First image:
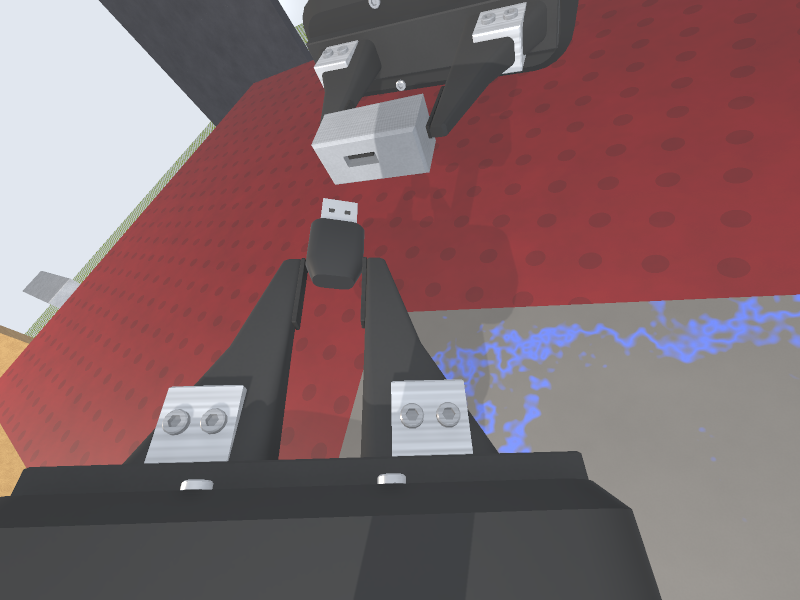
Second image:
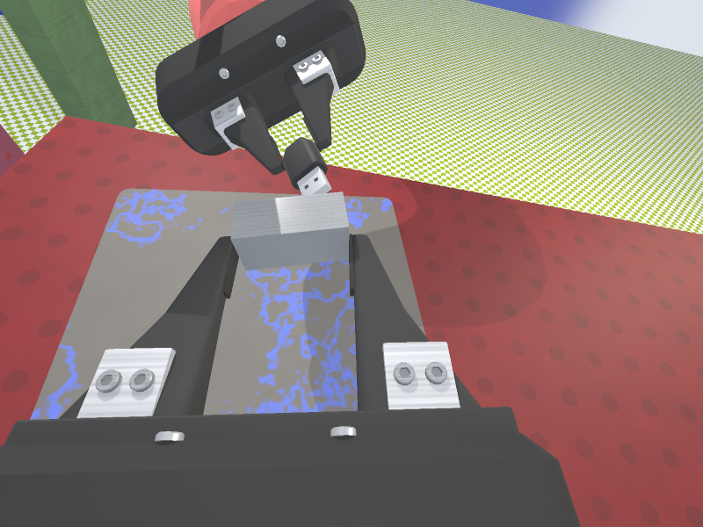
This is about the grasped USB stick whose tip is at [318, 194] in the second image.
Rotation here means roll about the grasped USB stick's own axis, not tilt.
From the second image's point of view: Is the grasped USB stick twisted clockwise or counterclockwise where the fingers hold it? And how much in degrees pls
Counterclockwise, 12°
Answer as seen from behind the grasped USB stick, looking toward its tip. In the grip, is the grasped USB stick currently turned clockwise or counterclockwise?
Clockwise
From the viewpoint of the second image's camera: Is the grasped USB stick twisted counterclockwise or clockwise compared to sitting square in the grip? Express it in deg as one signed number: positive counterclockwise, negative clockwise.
12
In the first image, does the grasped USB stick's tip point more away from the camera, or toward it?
Away
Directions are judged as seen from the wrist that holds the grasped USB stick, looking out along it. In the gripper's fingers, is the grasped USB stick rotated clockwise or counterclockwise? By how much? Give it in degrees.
Clockwise, 12°
